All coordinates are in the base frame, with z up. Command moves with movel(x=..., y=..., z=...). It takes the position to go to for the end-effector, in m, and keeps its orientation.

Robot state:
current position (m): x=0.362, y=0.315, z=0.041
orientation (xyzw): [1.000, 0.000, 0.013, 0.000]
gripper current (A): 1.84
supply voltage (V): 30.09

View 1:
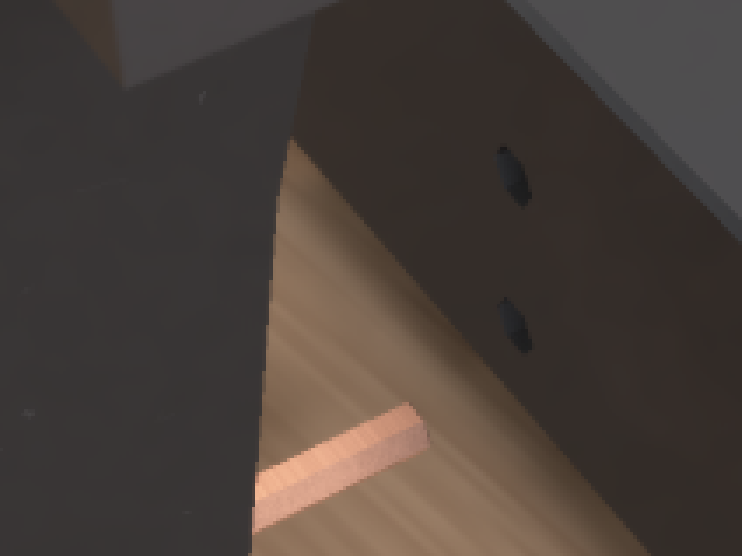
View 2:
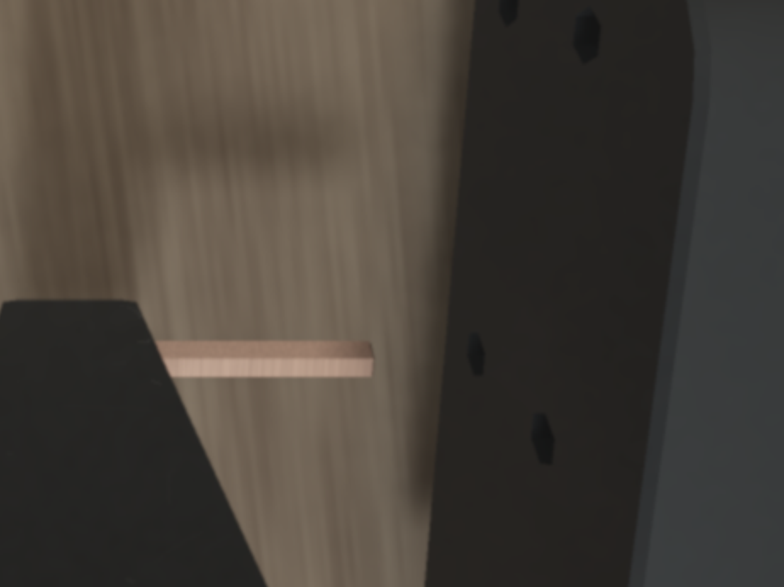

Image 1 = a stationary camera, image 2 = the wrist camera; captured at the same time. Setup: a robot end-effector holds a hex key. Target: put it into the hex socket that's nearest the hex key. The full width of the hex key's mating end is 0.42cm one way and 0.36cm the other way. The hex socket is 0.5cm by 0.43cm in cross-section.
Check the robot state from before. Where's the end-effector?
x=0.362, y=0.315, z=0.041
